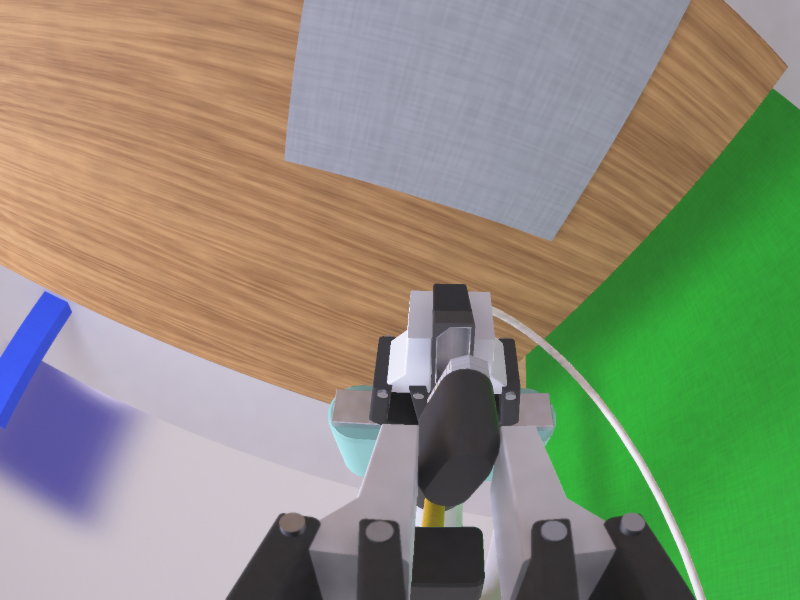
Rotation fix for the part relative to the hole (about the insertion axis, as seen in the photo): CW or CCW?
CCW

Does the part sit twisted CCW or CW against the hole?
It sits twisted 23° CW.

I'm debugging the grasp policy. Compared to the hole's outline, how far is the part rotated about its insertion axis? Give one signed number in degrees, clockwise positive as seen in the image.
23°

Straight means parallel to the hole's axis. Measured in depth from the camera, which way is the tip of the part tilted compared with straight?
Toward the camera
